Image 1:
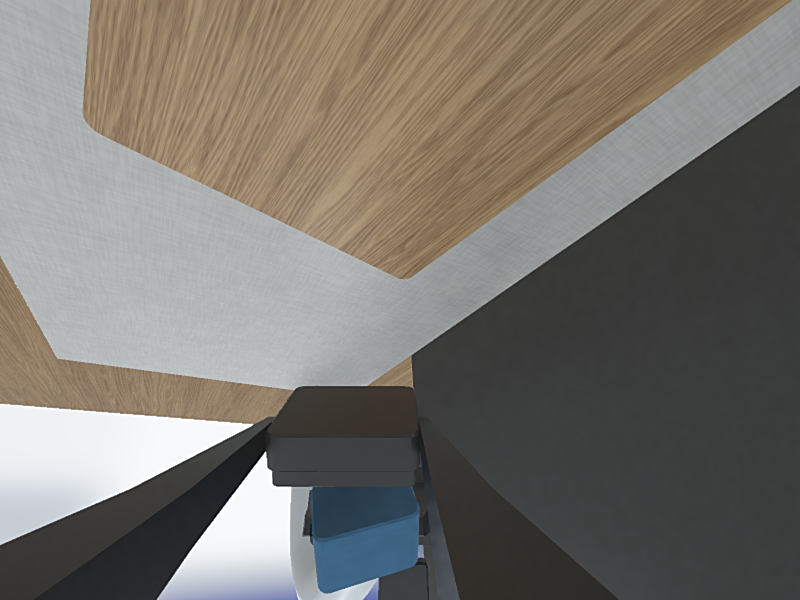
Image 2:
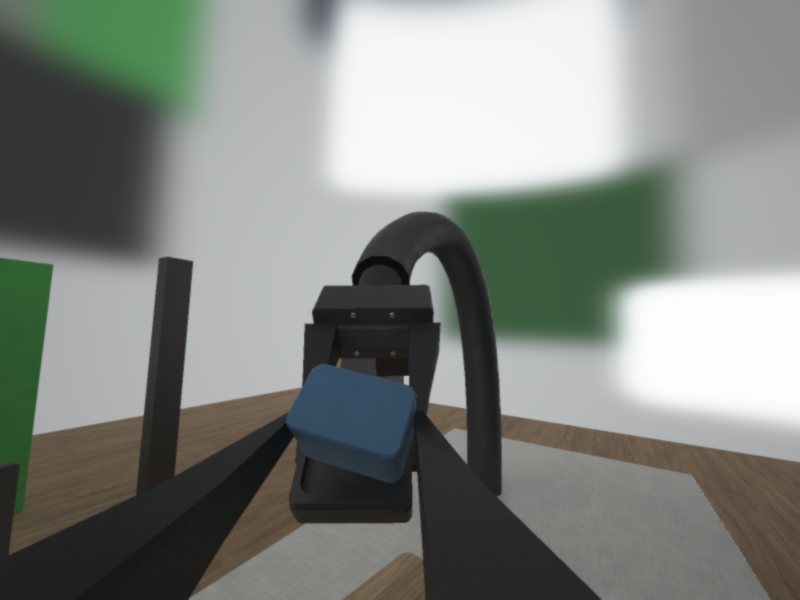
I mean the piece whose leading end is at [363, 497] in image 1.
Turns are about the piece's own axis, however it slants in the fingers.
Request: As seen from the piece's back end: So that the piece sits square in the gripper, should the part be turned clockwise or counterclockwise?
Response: counterclockwise

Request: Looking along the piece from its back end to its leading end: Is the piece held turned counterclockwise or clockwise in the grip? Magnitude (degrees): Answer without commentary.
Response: 16° clockwise

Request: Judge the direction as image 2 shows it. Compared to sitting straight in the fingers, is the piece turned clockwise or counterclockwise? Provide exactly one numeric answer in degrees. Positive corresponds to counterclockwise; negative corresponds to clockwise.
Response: -16

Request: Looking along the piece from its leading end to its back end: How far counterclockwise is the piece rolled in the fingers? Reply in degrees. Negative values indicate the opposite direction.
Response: 16
